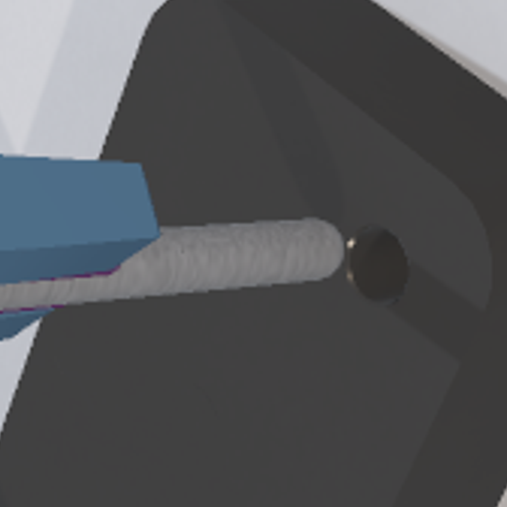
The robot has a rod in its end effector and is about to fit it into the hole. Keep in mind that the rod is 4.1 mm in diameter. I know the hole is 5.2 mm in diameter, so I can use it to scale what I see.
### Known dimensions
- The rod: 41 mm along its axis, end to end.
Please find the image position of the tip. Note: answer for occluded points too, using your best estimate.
(335, 247)

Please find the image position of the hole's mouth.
(376, 266)

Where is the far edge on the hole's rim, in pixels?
(349, 272)

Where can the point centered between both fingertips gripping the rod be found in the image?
(85, 254)

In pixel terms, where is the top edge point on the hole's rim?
(368, 228)

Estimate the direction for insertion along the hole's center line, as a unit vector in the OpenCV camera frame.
[0.65, -0.06, 0.76]

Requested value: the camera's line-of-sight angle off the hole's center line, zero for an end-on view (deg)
41.4

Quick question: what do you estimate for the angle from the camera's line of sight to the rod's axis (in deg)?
47.5

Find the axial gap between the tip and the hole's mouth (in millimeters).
1.1

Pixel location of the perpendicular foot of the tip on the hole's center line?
(365, 268)

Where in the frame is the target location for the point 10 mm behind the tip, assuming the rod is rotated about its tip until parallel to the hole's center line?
(233, 270)

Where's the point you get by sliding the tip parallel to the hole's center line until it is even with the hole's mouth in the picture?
(346, 245)

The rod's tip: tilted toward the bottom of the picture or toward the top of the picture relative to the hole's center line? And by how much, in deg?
6.0° down

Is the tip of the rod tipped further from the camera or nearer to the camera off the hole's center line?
nearer

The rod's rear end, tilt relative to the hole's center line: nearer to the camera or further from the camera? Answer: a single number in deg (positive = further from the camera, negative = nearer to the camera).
4.6

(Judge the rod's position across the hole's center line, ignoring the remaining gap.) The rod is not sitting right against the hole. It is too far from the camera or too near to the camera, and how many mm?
Too far from the camera, by 2.3 mm.

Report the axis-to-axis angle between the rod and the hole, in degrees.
7.5

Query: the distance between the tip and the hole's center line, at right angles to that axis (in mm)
2.9
